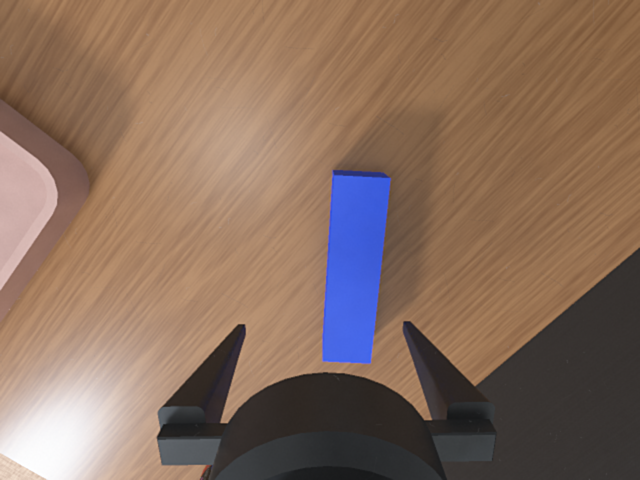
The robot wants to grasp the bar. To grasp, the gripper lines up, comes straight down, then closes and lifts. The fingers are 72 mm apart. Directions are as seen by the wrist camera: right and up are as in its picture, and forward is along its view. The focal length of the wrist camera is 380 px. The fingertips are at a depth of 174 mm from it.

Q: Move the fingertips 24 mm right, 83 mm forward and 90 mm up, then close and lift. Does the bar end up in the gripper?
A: No

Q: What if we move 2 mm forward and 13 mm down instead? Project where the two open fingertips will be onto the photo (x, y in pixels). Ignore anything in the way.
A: (246, 355) and (401, 353)

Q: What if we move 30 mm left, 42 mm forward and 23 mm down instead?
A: (207, 353) and (333, 351)
